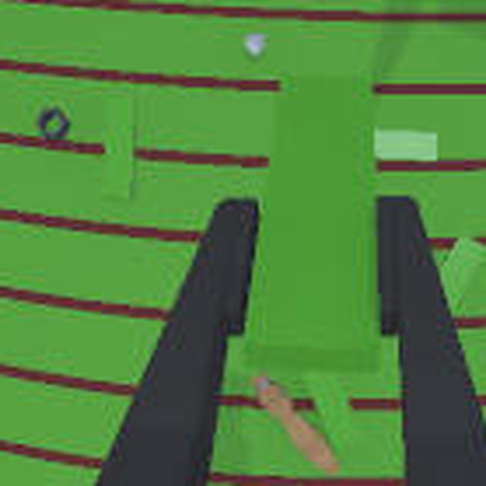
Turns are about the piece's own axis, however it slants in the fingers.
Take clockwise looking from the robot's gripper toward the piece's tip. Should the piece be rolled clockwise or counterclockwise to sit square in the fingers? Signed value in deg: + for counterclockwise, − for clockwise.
5
